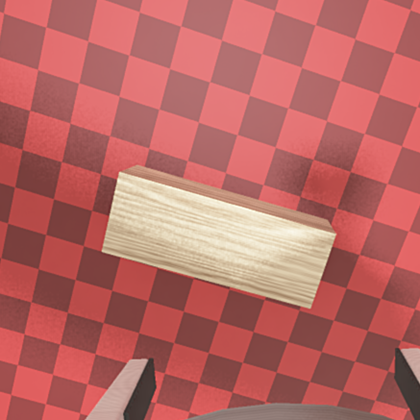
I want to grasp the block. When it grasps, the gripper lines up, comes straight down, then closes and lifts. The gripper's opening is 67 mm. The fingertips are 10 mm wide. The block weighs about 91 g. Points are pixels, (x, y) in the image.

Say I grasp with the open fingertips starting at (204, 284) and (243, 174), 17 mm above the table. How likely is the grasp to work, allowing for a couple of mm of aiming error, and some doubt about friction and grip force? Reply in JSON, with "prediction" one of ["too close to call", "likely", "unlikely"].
{"prediction": "likely"}
